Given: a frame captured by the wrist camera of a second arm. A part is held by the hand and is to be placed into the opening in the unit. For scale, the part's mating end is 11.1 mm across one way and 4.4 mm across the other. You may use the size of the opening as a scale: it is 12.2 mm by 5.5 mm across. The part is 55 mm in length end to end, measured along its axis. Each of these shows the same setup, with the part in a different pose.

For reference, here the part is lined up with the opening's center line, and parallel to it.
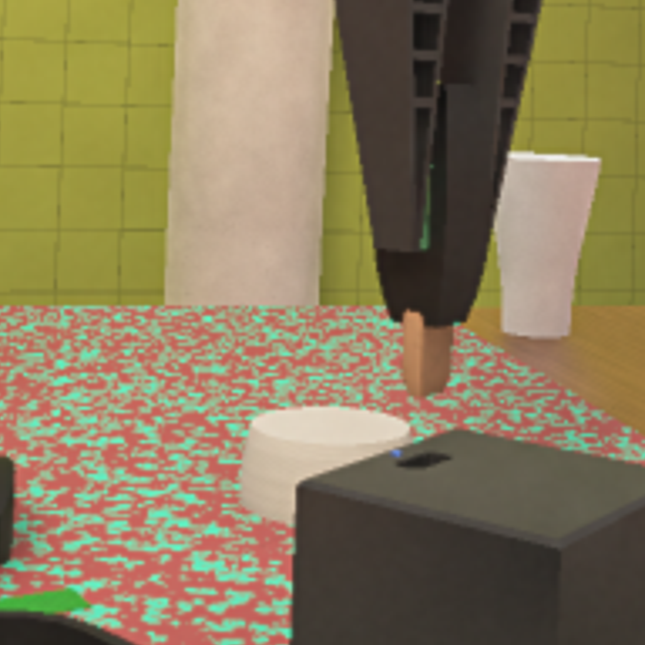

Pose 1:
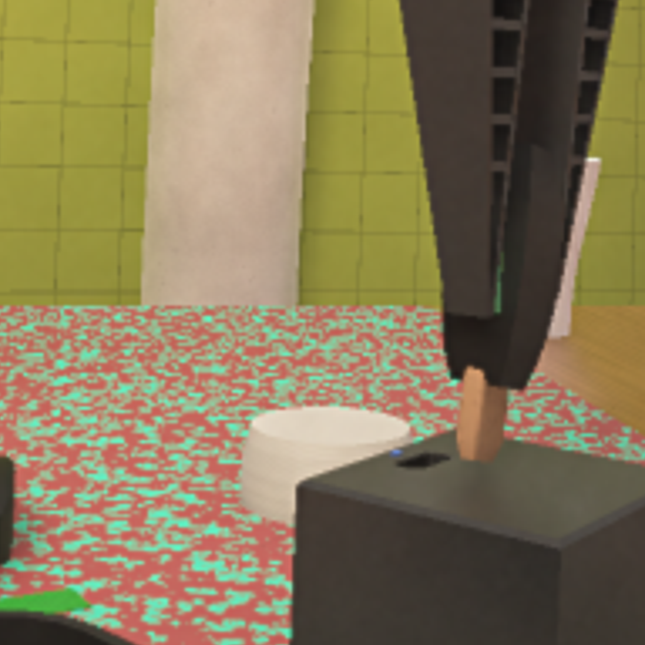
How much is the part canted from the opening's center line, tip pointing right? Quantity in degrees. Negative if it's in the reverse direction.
-6
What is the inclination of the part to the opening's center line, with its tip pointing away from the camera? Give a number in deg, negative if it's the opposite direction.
-12
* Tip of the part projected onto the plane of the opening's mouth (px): [476, 472]

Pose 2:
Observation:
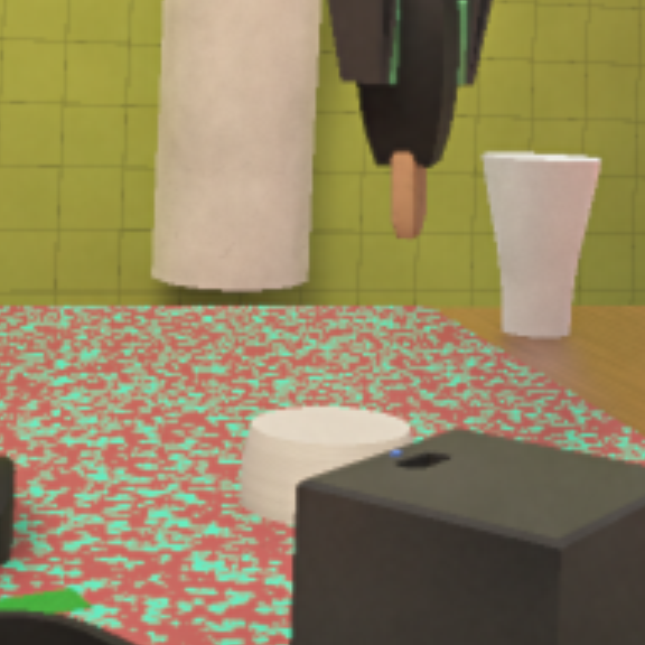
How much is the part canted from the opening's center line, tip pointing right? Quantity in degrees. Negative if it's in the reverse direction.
+2
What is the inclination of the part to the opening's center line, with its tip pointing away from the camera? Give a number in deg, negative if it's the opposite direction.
+4
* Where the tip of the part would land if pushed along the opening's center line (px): [400, 468]

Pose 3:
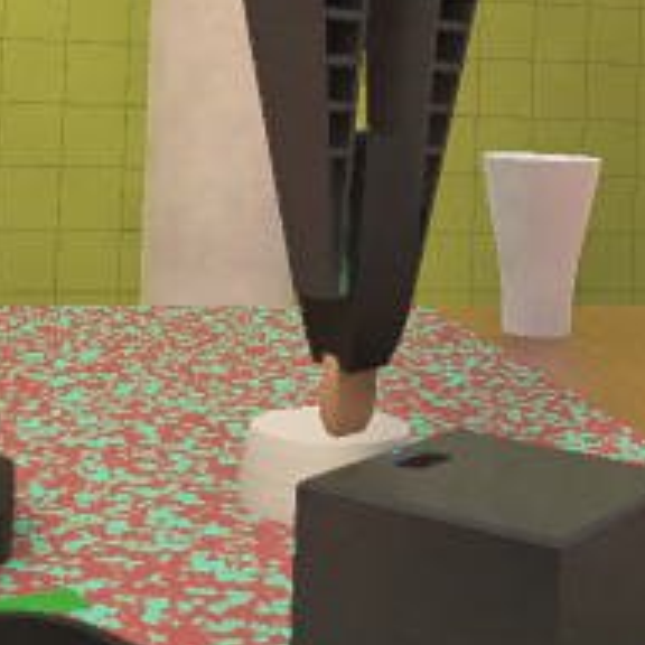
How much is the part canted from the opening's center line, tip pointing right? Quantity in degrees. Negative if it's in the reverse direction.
-2
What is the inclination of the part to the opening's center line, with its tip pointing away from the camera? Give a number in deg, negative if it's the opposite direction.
+4
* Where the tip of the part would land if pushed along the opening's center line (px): [345, 444]

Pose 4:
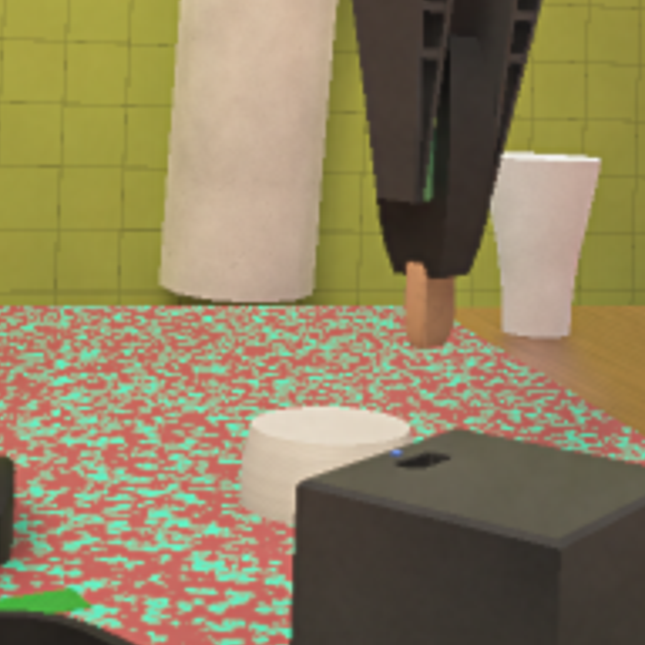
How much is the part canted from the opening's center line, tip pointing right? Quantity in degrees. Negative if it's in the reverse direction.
0
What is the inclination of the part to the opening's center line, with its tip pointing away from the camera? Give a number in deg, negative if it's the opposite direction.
0
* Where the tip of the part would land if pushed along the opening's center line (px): [424, 460]

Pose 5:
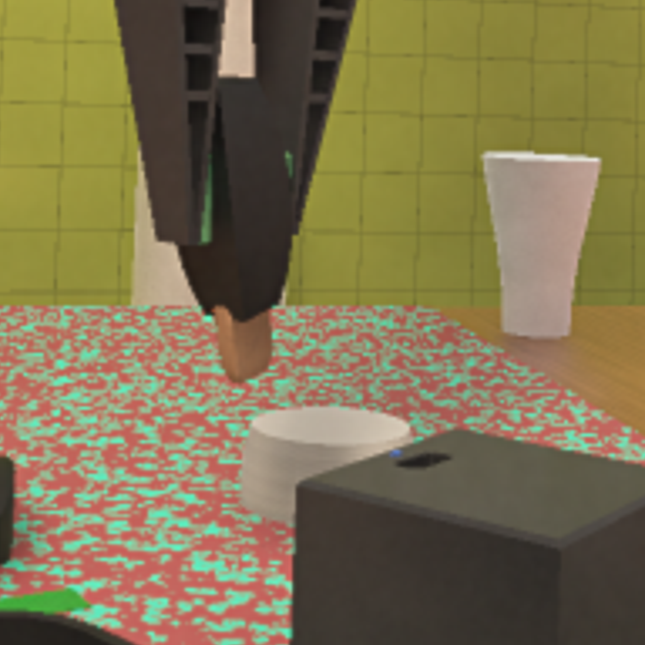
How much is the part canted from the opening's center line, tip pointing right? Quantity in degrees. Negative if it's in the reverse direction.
+7
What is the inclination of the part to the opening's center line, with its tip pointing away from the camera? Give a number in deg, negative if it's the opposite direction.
+11
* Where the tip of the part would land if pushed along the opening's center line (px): [246, 441]

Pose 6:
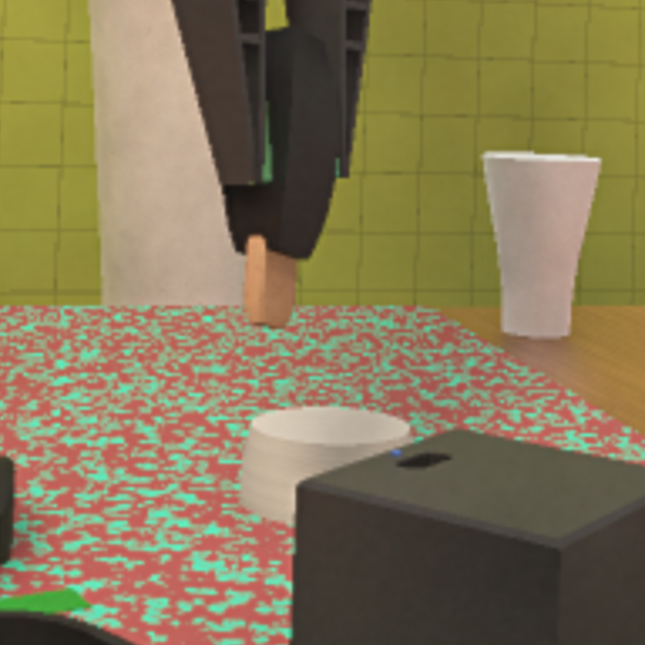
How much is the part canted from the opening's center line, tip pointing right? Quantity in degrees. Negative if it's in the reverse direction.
-1
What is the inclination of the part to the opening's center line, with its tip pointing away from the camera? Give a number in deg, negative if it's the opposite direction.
-18
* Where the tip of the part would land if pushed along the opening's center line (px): [262, 451]

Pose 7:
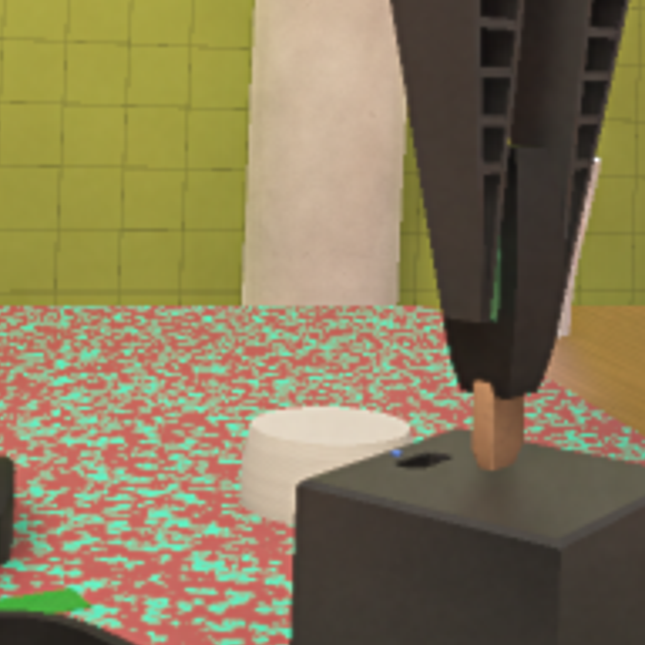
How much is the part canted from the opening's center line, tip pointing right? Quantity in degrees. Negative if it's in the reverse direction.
0
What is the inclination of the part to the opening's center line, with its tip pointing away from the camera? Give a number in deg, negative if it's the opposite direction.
0
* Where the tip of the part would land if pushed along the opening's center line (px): [496, 473]
